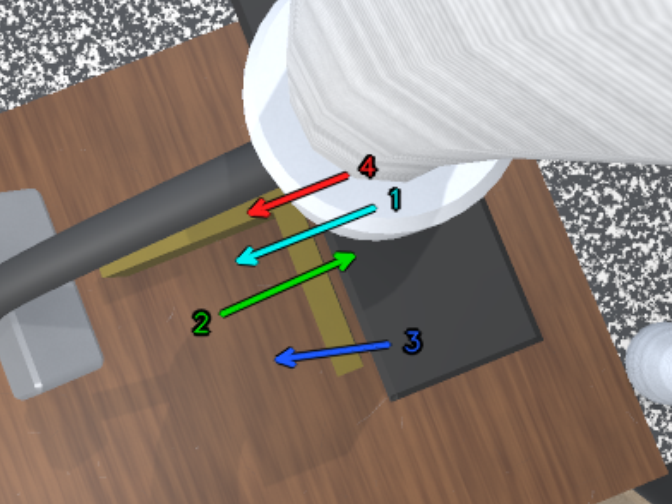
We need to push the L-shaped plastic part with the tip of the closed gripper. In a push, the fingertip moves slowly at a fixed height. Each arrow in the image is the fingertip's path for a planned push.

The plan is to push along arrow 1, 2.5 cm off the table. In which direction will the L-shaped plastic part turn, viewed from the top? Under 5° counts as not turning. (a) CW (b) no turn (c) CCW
b
